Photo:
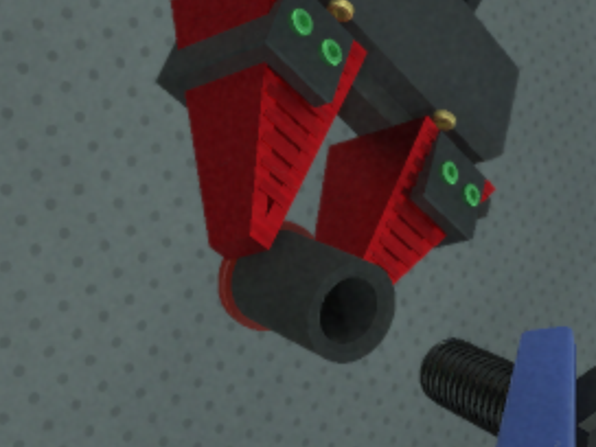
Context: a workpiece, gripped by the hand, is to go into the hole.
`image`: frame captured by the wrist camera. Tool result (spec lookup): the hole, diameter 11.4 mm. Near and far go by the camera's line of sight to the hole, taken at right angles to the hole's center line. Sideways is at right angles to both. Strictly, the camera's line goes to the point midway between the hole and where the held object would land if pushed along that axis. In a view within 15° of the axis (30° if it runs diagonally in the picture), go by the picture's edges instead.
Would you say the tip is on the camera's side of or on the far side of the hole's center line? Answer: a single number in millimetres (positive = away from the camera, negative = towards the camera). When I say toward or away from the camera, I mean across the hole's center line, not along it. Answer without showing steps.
-1.7
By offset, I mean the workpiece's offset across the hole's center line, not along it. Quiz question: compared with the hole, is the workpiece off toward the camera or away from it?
Toward it
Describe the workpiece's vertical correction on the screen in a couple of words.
Move it up
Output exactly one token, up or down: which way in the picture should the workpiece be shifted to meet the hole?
up
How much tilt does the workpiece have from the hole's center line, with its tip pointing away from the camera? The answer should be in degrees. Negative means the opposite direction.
11.2
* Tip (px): x=447, y=370
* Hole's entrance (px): x=353, y=312
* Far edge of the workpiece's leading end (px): x=471, y=381
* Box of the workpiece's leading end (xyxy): [418, 338, 475, 402]
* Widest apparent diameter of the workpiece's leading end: 67 px
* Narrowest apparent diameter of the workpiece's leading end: 54 px
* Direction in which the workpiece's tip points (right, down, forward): [-0.59, -0.12, 0.80]
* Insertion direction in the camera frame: [-0.72, -0.19, 0.67]
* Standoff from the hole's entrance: 27.1 mm
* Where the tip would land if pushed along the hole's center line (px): x=340, y=319
